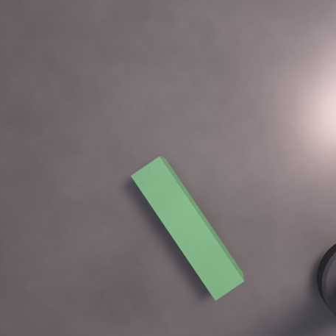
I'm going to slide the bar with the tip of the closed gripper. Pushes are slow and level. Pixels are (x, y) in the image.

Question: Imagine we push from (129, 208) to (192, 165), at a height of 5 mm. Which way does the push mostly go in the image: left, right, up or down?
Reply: right

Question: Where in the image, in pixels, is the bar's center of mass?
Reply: (189, 226)

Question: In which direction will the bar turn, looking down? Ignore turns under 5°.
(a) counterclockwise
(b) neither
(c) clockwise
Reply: c
